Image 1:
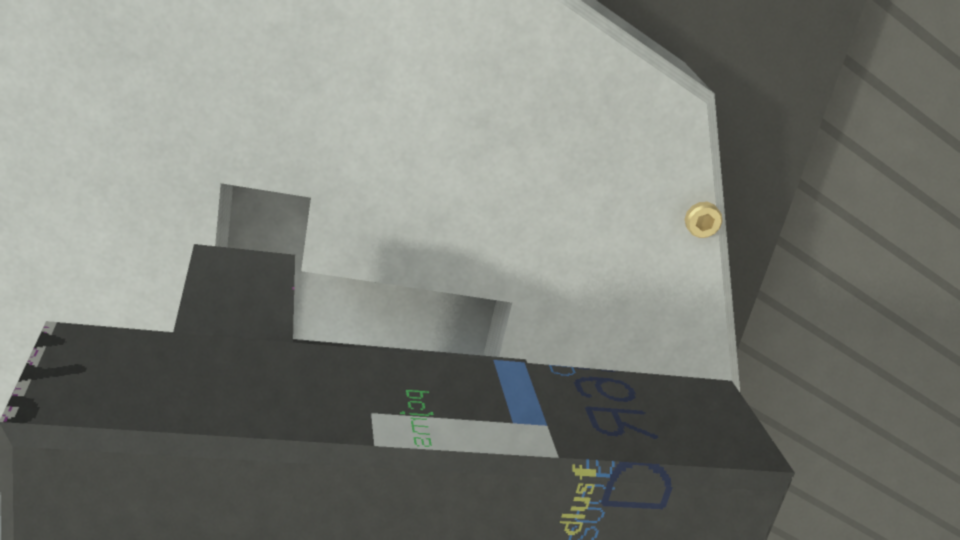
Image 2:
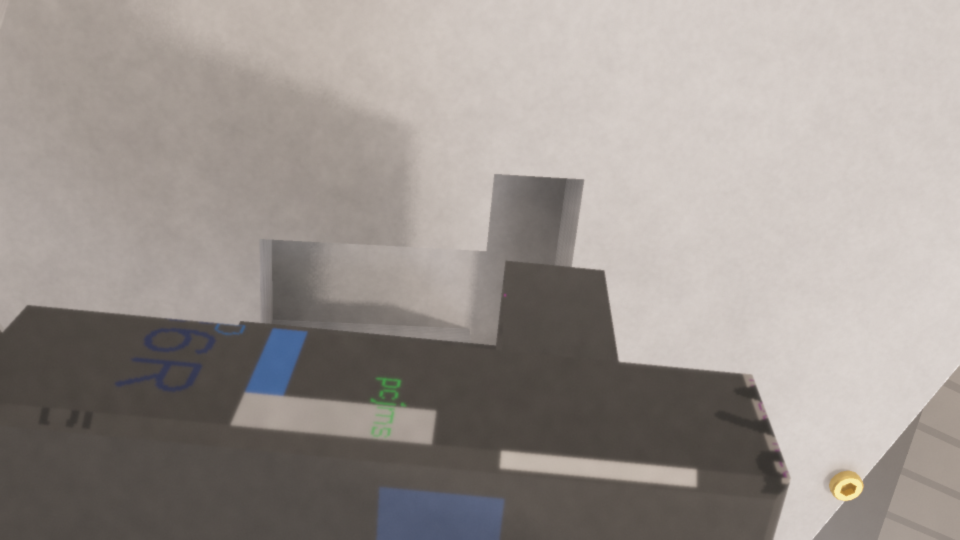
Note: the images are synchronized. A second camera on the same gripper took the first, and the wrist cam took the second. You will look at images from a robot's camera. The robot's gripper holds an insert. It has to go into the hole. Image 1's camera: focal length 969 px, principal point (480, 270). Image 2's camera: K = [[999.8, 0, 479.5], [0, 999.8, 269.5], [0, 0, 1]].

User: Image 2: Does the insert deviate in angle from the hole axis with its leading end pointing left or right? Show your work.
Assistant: Leading end at (412, 398)
20 mm back along its center line: (391, 516)
If it were straight, that would be at (411, 516)
The difference has a component of 20.3 px left
At about 10.39 px/mm, that's 20.3 / 10.39 = 2.0 mm
Its back end leans asin(2.0 / 20) = 6° that way, so its leading end points right
Answer: right

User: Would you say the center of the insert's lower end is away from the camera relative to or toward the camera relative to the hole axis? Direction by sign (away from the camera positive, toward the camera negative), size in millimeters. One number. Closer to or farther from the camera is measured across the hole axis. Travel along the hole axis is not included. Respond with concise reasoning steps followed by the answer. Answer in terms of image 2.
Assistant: Image 2: leading end at (412, 398), hole at (414, 311)
Image 1: leading end at (352, 403), hole at (356, 340)
Let g be the gap along the axis, d the offset away from image 2's camera, and s the offset to the right in image 2
s ≈ -0.3 mm
In image 2 it looks 10.0 mm out along the axis: 0.49 g + 0.87 d = 10.0
In image 1 it looks 7.4 mm out along the axis: 0.52 g - 0.86 d = 7.4
Solving: g = 17.2 mm, d = 1.8 mm
Answer: 1.8
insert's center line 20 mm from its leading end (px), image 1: (360, 519)
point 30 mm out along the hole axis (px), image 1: (341, 484)
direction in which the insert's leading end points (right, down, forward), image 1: [-0.16, -0.46, 0.87]
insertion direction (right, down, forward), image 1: [-0.06, -0.45, 0.89]
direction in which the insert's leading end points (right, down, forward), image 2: [0.04, -0.45, 0.89]
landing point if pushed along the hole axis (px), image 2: (412, 322)
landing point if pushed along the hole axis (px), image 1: (359, 329)
